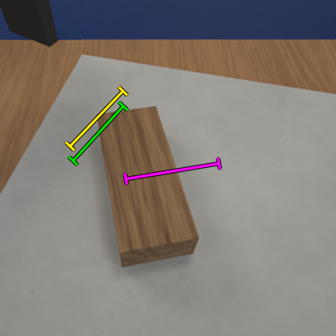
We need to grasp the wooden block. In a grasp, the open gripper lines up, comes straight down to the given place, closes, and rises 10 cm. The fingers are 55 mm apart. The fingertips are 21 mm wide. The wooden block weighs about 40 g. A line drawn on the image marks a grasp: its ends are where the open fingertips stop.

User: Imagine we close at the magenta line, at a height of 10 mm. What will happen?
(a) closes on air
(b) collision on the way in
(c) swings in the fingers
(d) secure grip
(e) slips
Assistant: b
